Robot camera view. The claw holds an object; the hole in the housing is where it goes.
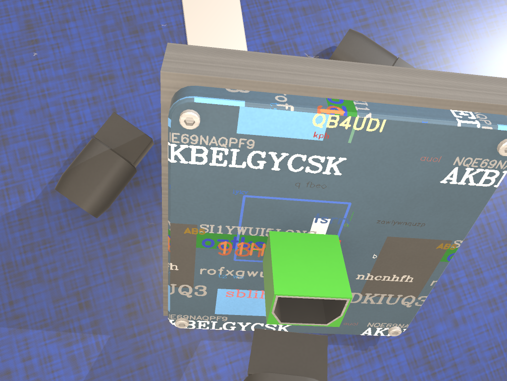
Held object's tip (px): (290, 344)
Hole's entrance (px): (308, 311)
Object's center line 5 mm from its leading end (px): (288, 361)
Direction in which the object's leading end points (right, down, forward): [0.14, -0.60, 0.79]
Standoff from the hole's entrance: 10.8 mm
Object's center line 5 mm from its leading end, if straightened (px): (292, 362)
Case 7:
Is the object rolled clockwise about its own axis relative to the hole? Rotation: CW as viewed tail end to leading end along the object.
No
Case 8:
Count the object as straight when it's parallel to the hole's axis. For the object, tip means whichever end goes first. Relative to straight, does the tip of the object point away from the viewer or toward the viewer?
away
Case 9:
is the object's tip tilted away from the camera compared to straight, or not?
yes
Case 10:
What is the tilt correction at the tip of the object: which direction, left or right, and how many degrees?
Left, 9°
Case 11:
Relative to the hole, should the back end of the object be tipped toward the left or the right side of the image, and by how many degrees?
Toward the right side, 9 degrees
